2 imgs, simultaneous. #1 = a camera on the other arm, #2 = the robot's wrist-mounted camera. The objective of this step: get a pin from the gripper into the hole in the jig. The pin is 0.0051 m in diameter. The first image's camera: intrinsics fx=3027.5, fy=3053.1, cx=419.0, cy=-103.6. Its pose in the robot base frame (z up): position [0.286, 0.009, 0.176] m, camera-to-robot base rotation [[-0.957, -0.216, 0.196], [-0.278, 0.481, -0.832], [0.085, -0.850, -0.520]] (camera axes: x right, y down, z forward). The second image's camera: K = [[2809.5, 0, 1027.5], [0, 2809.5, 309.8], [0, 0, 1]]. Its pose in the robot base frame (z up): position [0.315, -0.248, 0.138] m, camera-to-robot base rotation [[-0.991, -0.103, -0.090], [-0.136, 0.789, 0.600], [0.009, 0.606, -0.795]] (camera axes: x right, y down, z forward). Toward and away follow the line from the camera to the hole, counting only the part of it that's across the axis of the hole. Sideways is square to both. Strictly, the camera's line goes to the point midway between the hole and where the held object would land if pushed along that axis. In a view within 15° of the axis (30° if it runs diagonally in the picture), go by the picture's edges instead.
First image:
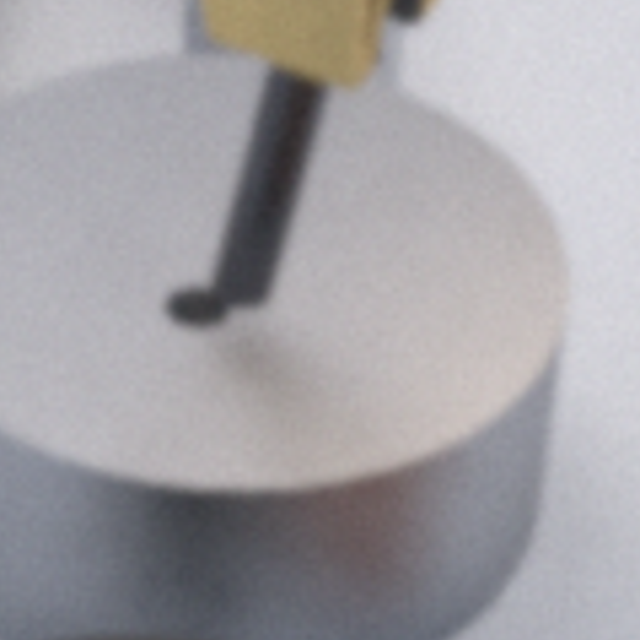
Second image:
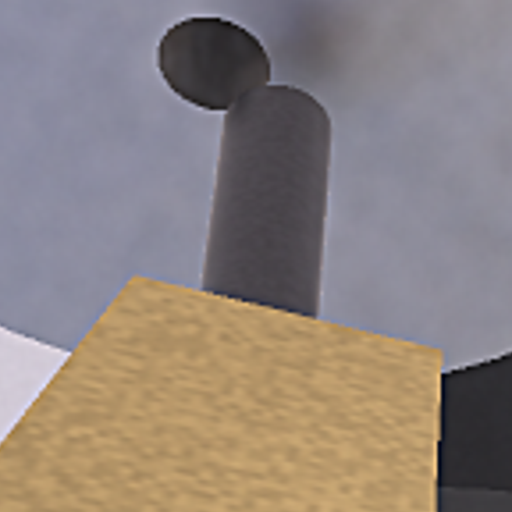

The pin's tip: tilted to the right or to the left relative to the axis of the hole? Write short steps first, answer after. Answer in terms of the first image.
Tip at (239,294)
20 mm back along its center line: (298,84)
If it were straight, that would be at (253,83)
The difference has a component of 44.4 px to the right
At about 13.33 px/mm, that's 44.4 / 13.33 = 3.3 mm
Its back end leans asin(3.3 / 20) = 9° that way, so its tip points to the left
Answer: Left
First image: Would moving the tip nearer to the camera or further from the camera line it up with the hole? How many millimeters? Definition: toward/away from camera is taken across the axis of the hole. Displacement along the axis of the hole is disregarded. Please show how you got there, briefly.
The first image: tip at (239,294), hole at (197,307)
The second image: tip at (277,125), hole at (214,64)
Let g be the gap along the axis, d the offset away from the first image's camera, and s the offset to the right in the first image
s ≈ 3.2 mm
In the first image it looks 1.2 mm out along the axis: 0.77 g + 0.63 d - 0.01 s = 1.2
In the second image it looks 1.6 mm out along the axis: 0.58 g - 0.65 d - 0.49 s = 1.6
Solving: g = 3.2 mm, d = -2.0 mm
Answer: 2.0 mm further
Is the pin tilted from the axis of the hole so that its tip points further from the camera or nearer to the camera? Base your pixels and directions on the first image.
Nearer
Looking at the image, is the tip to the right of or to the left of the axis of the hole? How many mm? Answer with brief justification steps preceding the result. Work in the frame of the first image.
Tip at (239,294), hole at (197,307)
Gap along the axis ≈ 3.2 mm
Pushed straight in, it lands at (237,326)
Its miss has a component of 40.7 px to the right
Scale that way ≈ 12.66 px/mm
Offset = 40.7 / 12.66 = 3.2 mm
Answer: 3.2 mm right
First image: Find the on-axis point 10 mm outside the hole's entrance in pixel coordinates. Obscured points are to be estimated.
(203,206)
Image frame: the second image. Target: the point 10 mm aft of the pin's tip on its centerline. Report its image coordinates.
(266,235)
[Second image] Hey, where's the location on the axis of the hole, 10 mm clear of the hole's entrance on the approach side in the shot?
(165,182)
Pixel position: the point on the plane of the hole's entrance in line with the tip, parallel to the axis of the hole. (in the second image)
(291,89)
